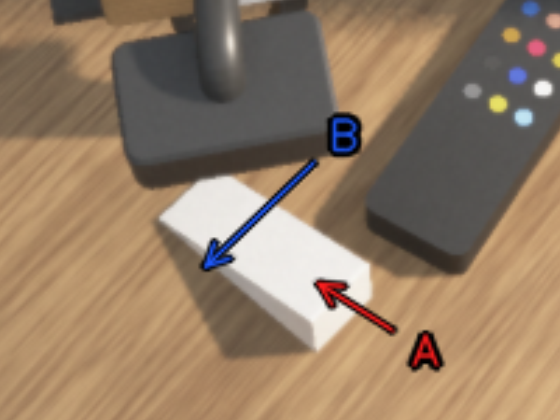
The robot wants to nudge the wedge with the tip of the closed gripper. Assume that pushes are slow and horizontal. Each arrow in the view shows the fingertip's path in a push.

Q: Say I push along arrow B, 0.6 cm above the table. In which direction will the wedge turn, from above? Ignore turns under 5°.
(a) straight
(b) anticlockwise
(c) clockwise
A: b
